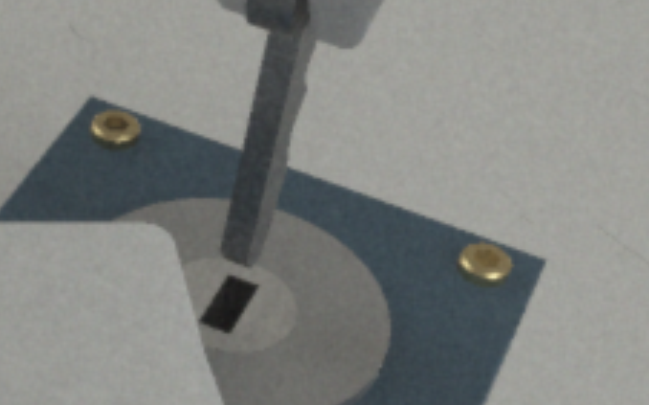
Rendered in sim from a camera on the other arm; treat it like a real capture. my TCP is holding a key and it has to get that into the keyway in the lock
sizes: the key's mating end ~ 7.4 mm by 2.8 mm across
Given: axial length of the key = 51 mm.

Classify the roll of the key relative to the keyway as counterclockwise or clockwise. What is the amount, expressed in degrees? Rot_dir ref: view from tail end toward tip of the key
0.0°

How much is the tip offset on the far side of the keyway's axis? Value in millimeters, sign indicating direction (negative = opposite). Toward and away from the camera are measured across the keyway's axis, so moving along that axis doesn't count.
+0.1
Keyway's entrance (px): x=229, y=304
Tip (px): x=242, y=257
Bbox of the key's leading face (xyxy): [224, 245, 259, 269]
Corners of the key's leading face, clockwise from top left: x=233, y=245, x=259, y=255, x=251, y=269, x=224, y=259
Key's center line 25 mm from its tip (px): x=295, y=32
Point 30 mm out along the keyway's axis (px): x=290, y=43
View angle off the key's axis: 49.6°

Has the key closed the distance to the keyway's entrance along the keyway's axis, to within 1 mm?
No
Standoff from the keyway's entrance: 6.0 mm
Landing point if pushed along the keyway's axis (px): x=231, y=303
